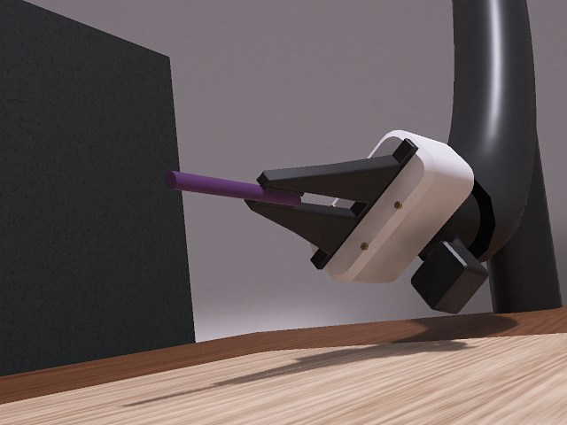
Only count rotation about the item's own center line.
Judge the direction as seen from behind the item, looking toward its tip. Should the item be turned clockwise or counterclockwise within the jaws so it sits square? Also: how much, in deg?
6 degrees clockwise

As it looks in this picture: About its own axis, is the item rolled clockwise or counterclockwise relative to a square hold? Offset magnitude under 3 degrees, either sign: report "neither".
Clockwise

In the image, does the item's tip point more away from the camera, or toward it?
Toward
